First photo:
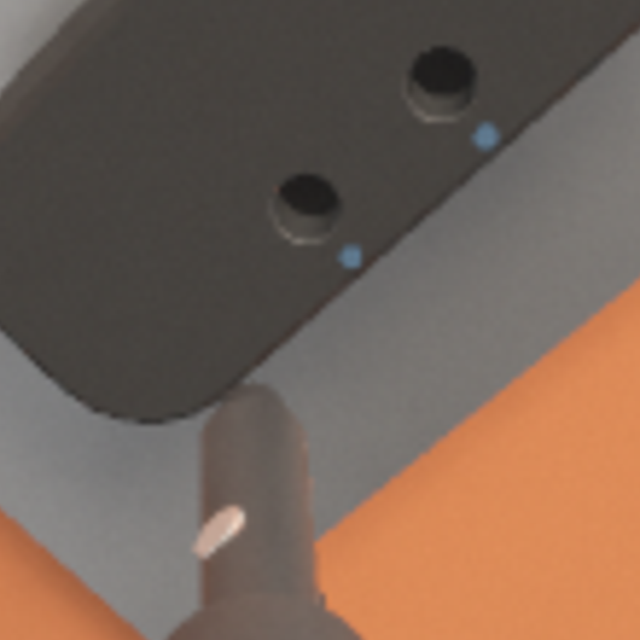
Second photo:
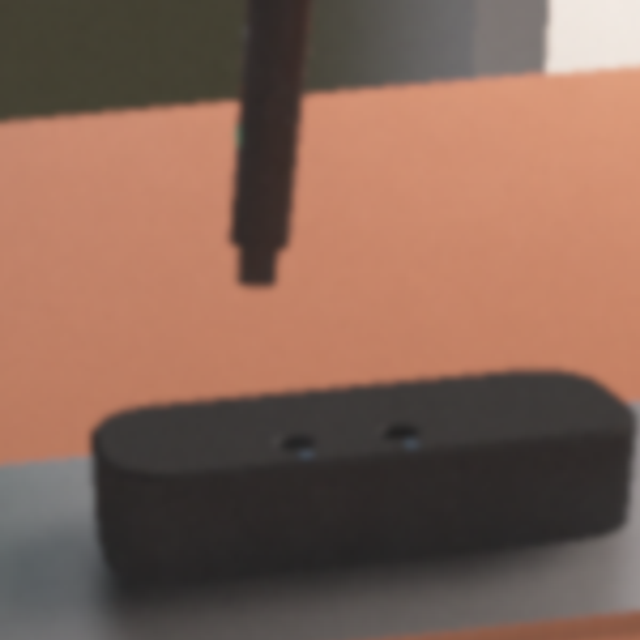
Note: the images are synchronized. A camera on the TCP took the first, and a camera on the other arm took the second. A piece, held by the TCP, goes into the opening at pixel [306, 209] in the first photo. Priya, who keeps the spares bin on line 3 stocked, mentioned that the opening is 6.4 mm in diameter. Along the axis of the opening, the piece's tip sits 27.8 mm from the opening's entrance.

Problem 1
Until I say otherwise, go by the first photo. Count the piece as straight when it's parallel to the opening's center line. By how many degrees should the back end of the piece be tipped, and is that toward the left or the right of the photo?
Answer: 6°, toward the left.
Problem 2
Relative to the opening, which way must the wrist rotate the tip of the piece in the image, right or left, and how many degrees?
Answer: Right, 6 degrees
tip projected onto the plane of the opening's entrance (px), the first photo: (277, 280)
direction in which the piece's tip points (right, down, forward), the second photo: [-0.04, 0.87, 0.48]
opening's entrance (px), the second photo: (296, 442)
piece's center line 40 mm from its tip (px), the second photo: (279, 5)
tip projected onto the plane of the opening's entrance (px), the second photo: (258, 454)
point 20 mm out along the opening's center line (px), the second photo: (296, 322)
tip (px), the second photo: (256, 282)
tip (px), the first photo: (251, 413)
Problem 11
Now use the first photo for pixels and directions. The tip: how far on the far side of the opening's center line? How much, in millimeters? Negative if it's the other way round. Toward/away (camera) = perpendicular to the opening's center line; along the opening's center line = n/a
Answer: +7.5
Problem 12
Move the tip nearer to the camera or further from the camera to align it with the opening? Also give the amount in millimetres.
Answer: nearer, 7.5 mm
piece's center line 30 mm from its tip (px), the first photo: (259, 593)
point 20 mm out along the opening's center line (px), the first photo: (290, 298)
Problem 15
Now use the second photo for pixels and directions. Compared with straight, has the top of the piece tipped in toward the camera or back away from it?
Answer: It has tipped 3 degrees in toward the camera.
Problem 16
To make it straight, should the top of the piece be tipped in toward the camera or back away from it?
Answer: It should be tipped 3 degrees back away from the camera.
